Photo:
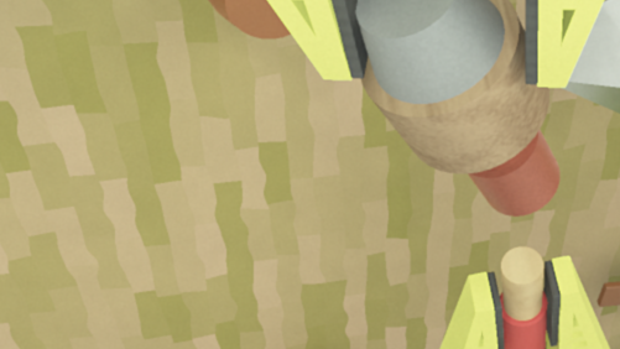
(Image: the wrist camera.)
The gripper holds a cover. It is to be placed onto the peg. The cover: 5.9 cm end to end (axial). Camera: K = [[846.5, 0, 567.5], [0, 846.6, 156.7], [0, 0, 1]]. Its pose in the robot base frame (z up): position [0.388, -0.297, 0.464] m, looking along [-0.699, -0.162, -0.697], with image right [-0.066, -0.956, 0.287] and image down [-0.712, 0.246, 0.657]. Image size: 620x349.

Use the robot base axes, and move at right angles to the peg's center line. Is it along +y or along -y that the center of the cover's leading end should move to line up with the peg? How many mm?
+y, 0.9 mm

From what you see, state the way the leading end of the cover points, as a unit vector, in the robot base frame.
[-0.95, -0.25, -0.19]

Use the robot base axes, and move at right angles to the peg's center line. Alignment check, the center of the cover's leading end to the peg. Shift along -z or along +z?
+z

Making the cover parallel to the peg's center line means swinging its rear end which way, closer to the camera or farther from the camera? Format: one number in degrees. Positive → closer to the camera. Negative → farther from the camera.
-4

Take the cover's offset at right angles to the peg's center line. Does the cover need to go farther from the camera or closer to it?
Closer to the camera, by 3.0 mm.

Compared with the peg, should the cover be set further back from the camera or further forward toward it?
Further forward

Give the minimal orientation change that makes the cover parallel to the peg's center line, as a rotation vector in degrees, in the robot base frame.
[3, -1, -17]

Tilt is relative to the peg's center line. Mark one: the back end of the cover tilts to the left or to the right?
left

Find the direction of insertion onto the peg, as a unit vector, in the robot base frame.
[-0.98, 0.04, -0.21]
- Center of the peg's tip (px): [522, 265]
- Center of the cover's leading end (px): [522, 181]
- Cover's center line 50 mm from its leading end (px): [430, 32]
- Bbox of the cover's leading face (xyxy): [484, 146, 560, 217]
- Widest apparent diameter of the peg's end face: 42 px
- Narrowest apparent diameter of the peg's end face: 37 px
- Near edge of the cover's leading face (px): [523, 216]
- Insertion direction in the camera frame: [-0.04, 0.57, 0.82]
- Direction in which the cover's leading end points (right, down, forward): [0.24, 0.49, 0.84]
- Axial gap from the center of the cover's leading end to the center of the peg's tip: 31.7 mm
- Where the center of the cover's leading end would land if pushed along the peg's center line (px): [522, 254]
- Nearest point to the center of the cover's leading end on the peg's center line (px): [521, 193]
